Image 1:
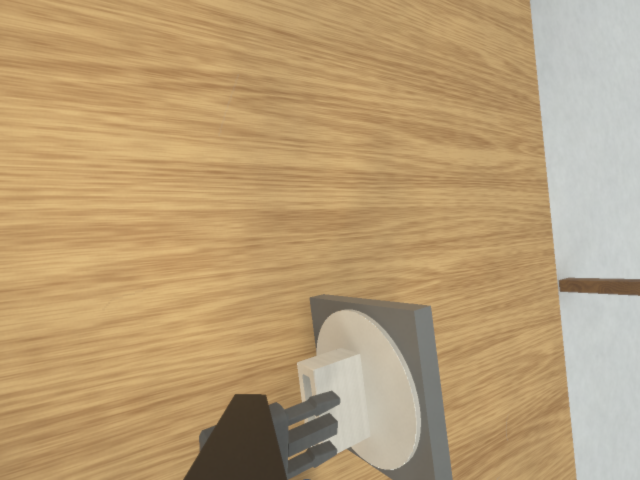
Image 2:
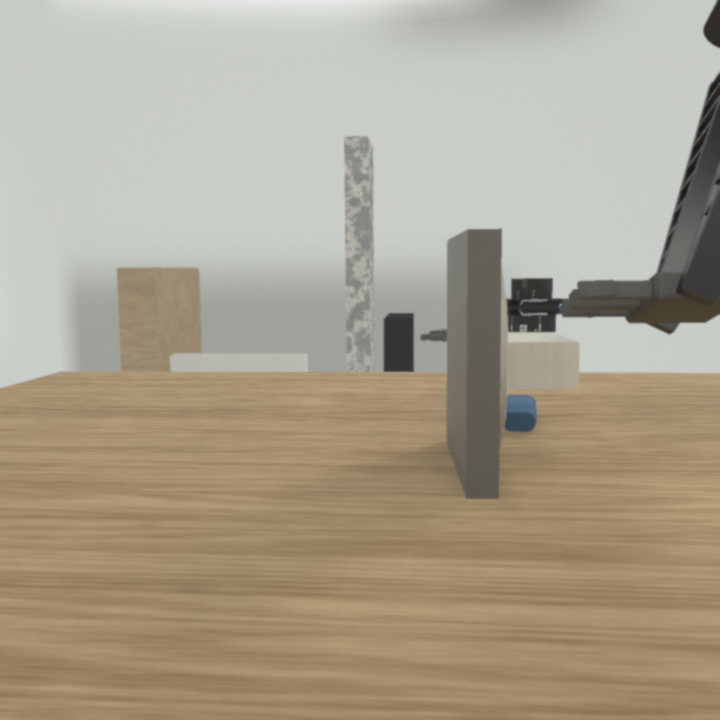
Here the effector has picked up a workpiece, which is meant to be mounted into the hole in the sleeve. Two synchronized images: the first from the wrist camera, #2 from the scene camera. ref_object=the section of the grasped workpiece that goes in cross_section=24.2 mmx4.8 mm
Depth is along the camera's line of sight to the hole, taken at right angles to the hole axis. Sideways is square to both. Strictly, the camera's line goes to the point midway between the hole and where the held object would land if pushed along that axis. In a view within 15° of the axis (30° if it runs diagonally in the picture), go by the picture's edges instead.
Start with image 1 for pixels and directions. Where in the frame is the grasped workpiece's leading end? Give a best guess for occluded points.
(334, 422)

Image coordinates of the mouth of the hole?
(310, 409)

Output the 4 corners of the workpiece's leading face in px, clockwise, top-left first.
(331, 389), (340, 398), (337, 455), (328, 445)

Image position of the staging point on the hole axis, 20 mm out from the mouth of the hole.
(259, 430)

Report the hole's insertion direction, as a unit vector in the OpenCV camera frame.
[0.83, -0.11, 0.54]

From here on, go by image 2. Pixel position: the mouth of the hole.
(565, 358)

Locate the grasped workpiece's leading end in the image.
(570, 299)

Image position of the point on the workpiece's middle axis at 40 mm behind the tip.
(716, 298)

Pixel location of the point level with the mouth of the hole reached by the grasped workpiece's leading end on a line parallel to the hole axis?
(568, 299)

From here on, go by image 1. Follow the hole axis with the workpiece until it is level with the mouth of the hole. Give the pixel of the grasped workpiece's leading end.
(335, 422)

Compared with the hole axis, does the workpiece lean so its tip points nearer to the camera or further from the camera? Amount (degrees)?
0 degrees

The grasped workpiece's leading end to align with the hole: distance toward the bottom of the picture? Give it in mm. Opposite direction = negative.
-6.9

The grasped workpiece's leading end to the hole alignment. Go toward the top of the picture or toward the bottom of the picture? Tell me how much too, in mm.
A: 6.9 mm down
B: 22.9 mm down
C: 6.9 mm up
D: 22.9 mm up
C

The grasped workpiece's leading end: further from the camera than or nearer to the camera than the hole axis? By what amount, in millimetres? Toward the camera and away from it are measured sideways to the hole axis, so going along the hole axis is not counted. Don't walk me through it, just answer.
Nearer, 15.1 mm

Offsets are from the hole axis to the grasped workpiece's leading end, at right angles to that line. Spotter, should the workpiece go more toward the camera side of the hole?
No

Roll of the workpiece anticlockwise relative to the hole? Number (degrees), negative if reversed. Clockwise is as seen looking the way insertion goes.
-17

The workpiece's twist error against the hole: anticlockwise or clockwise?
The twist error is clockwise.

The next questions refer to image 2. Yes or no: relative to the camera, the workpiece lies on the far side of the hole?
No

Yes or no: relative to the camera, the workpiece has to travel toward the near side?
No
